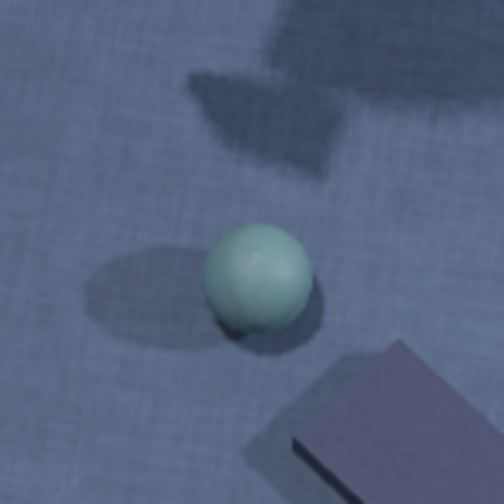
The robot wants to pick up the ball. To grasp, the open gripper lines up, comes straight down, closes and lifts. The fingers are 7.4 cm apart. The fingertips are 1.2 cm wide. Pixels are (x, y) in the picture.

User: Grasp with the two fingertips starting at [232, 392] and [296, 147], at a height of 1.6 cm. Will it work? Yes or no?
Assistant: Yes
